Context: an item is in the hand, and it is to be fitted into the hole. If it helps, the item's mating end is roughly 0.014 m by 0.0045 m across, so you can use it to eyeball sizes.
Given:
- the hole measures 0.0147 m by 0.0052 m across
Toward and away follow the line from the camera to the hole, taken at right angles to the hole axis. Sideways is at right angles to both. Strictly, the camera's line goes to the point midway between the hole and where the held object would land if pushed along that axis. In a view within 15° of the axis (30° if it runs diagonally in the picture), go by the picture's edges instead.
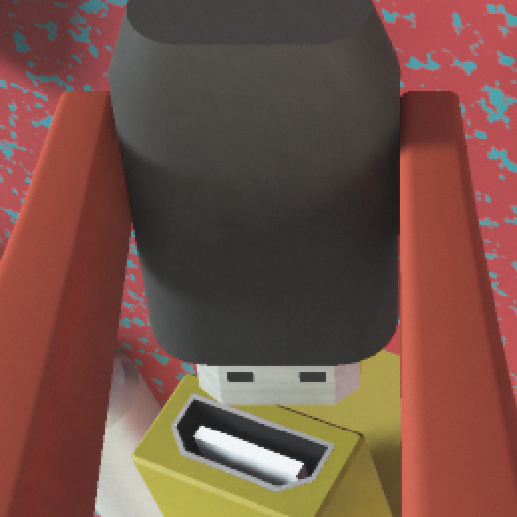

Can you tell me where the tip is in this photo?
(280, 384)
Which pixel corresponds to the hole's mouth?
(245, 445)
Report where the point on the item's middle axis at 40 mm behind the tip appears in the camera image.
(252, 46)
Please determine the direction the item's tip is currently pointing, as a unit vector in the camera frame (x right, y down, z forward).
[0.00, 0.71, 0.71]
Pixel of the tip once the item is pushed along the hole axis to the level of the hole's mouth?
(297, 427)
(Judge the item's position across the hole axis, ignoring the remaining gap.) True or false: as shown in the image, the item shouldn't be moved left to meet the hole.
False
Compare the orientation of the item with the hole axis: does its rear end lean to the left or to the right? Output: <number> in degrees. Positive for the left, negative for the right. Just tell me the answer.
-10
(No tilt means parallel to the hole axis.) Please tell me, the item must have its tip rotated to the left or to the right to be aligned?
To the right.
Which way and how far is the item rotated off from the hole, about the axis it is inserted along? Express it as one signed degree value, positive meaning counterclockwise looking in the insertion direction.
+28°
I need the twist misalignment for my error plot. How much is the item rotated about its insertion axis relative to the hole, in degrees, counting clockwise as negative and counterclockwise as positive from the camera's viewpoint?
28°
